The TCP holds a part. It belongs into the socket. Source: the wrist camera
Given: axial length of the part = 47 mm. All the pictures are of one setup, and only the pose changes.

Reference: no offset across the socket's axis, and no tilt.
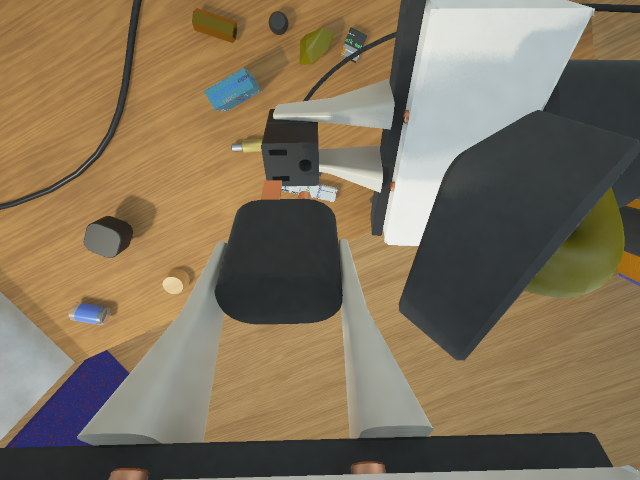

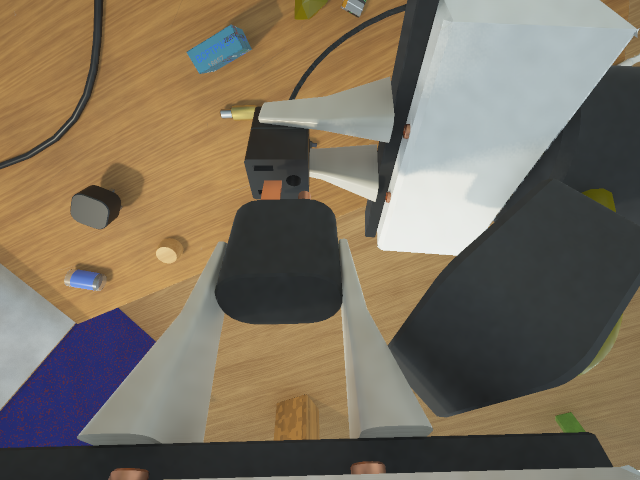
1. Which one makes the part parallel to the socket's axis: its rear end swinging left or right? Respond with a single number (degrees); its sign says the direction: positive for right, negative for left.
+1
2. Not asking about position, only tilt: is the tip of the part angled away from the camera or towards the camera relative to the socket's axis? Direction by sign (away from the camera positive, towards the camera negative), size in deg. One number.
+9
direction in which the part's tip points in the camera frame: [-0.02, -0.71, 0.70]
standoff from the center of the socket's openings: 7 mm

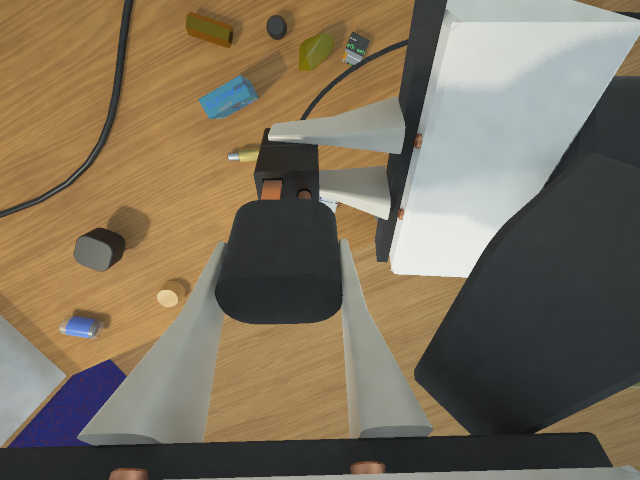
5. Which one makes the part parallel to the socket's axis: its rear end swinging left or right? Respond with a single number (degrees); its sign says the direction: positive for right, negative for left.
0
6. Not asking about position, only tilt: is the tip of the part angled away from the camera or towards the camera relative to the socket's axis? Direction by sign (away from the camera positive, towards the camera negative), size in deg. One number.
0
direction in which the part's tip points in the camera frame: [-0.02, -0.71, 0.70]
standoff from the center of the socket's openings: 0 mm

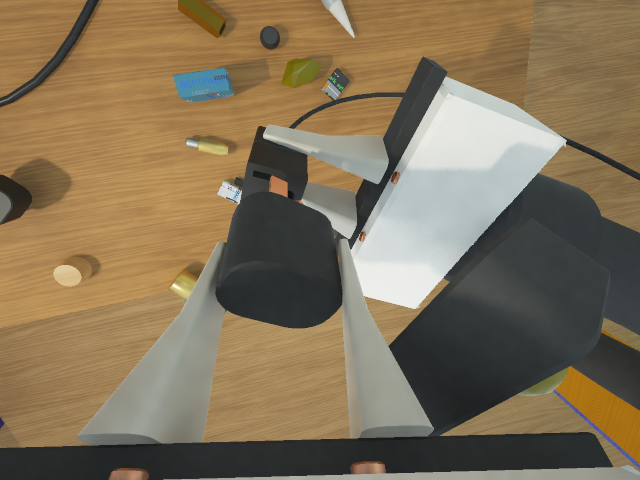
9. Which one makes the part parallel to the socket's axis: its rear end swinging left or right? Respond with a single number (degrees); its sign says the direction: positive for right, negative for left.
-2
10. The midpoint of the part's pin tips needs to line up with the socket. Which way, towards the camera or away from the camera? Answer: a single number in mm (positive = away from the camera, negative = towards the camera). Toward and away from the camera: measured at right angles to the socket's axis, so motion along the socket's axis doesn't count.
+2
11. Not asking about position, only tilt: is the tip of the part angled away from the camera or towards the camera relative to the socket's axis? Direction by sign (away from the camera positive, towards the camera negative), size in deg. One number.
0
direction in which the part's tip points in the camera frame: [-0.08, -0.68, 0.73]
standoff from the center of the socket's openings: 5 mm

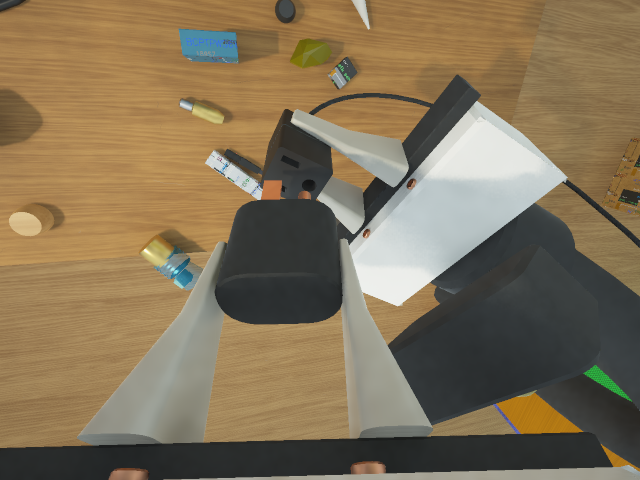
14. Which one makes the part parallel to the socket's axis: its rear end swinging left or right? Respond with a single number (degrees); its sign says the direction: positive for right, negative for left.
0
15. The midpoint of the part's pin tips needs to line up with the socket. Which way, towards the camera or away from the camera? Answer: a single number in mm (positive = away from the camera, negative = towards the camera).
-1
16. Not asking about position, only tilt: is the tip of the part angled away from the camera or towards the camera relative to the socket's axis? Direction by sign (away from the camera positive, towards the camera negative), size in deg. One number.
0
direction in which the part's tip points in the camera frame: [-0.02, -0.71, 0.70]
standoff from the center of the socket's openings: 9 mm

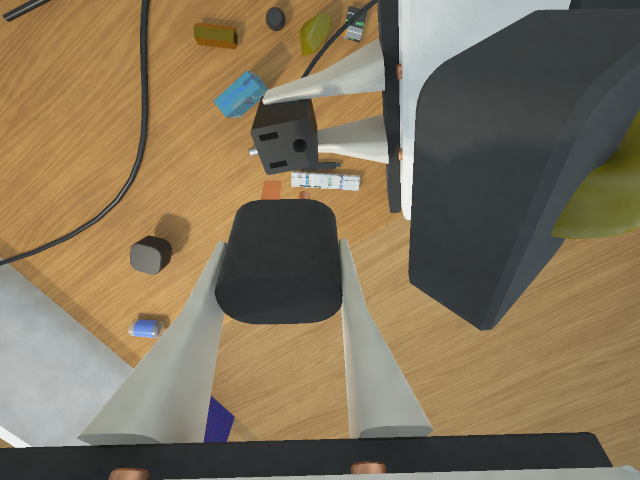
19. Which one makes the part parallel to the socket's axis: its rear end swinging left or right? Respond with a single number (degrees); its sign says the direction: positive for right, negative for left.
0
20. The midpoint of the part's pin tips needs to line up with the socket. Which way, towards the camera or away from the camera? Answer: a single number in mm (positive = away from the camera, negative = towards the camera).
-8
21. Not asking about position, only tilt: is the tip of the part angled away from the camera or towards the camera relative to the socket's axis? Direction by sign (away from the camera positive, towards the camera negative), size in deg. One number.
0
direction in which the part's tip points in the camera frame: [-0.02, -0.71, 0.70]
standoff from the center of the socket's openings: 20 mm

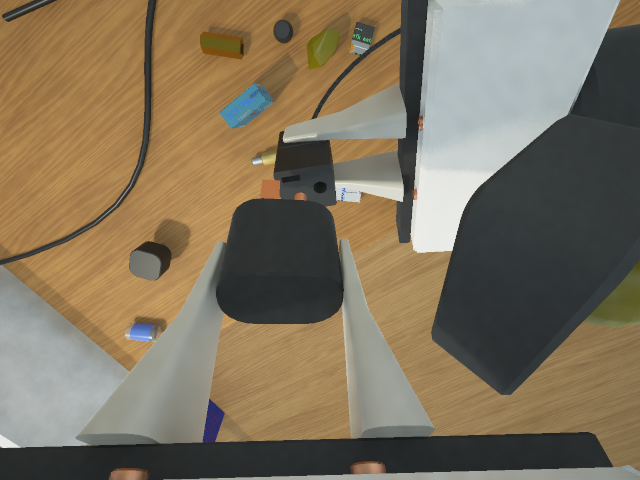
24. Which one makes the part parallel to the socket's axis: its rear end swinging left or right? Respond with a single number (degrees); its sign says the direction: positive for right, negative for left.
-2
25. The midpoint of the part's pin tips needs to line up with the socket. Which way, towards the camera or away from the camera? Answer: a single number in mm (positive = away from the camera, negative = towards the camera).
+5
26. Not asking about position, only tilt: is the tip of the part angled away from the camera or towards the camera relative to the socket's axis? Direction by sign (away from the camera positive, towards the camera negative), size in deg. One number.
+2
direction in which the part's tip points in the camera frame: [-0.06, -0.70, 0.71]
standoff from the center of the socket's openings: 11 mm

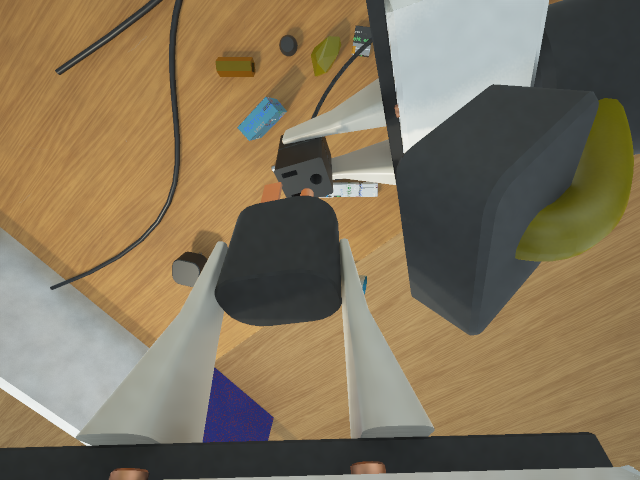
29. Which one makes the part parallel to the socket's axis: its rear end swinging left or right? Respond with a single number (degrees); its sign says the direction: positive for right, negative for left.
+1
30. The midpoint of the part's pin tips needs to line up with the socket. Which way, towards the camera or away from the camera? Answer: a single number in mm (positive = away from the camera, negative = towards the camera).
+13
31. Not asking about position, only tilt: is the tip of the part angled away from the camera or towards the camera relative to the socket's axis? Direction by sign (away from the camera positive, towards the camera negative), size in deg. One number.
0
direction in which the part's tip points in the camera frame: [0.01, -0.71, 0.70]
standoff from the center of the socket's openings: 28 mm
